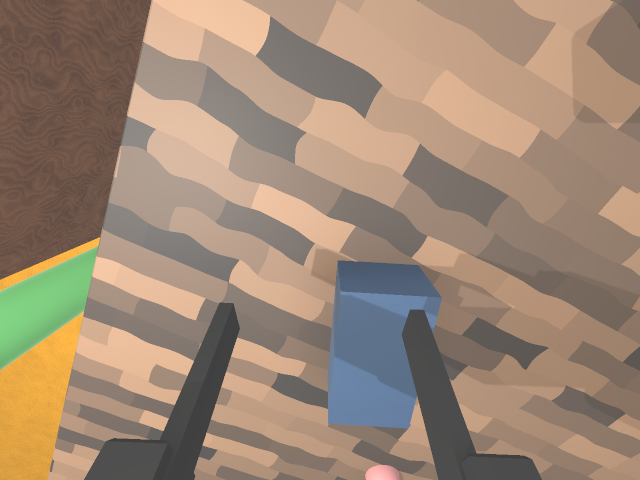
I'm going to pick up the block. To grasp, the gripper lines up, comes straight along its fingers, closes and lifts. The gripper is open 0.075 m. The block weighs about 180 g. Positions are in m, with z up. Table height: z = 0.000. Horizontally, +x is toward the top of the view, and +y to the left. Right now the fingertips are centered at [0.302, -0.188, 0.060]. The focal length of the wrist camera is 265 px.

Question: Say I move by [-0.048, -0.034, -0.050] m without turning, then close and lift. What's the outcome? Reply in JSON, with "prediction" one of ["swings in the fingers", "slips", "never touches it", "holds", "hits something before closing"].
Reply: {"prediction": "holds"}

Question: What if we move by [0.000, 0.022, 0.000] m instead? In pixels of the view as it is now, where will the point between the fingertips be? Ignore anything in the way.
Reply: [272, 317]

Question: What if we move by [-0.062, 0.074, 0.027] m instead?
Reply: [152, 471]

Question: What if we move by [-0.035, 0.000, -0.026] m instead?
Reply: [321, 340]

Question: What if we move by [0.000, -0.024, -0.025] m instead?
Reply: [367, 289]
